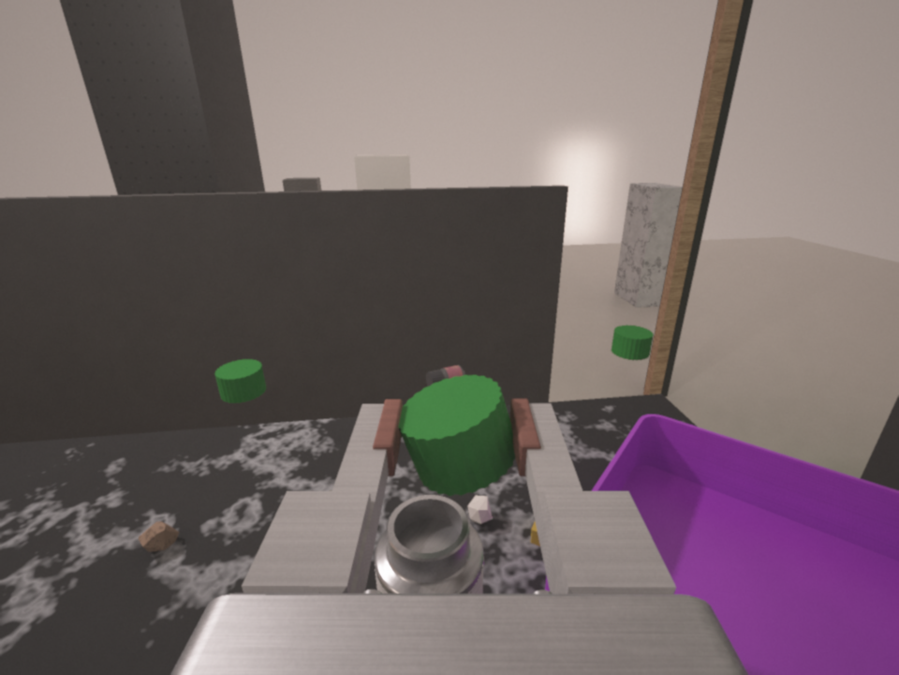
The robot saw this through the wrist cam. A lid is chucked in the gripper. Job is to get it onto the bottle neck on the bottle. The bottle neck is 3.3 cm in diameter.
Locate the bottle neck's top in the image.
(428, 524)
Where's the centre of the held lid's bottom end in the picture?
(467, 456)
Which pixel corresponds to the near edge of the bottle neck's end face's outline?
(426, 558)
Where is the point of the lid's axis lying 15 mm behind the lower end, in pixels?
(456, 425)
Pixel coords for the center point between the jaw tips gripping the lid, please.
(456, 412)
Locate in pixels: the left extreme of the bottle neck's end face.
(387, 524)
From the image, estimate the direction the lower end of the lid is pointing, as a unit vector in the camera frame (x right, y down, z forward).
[0.30, 0.88, 0.38]
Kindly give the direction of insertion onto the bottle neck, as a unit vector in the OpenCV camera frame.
[0.01, 0.92, 0.40]
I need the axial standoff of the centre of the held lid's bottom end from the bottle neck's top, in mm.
25
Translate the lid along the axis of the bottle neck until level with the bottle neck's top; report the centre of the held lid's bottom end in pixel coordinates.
(466, 506)
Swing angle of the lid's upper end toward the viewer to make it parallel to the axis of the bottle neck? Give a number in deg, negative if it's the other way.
+1
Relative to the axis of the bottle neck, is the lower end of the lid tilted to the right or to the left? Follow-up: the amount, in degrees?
17° right
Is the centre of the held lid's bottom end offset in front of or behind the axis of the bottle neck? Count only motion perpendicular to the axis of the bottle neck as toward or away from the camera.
behind
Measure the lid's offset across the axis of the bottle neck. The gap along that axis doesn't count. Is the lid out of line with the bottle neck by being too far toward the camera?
No
